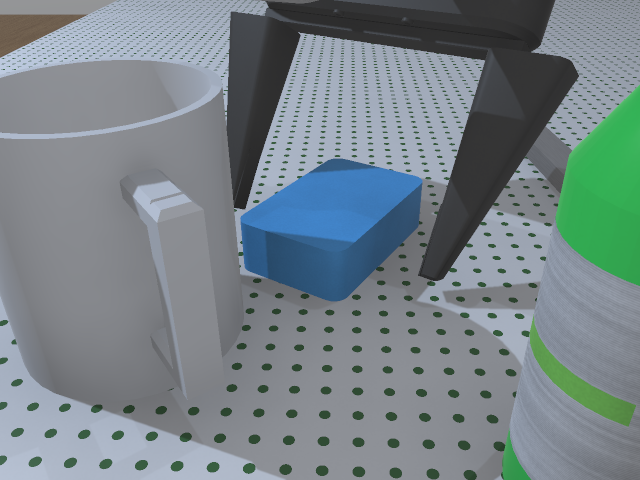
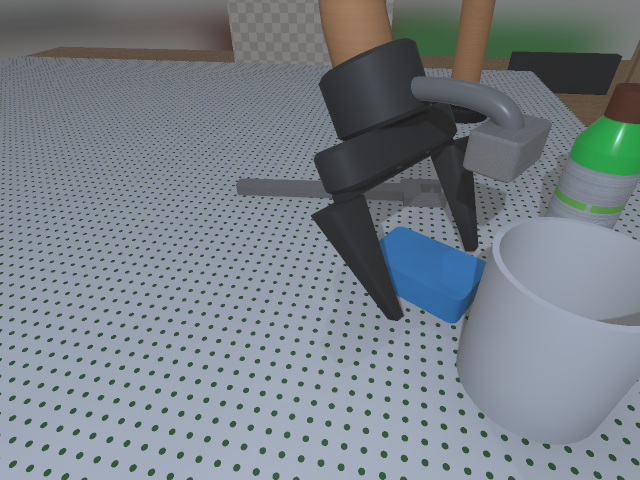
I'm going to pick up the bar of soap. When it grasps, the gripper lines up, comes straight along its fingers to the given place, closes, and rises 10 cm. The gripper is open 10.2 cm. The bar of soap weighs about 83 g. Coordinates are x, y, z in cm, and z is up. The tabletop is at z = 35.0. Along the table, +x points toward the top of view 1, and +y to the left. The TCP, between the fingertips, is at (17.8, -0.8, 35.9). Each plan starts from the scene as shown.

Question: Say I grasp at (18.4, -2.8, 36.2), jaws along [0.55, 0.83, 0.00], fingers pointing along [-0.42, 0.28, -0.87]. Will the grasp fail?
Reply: No

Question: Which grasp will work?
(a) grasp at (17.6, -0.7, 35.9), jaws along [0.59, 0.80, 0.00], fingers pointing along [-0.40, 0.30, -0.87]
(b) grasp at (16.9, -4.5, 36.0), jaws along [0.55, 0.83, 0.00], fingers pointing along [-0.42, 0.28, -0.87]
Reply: (a)

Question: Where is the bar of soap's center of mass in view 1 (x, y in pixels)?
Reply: (336, 221)
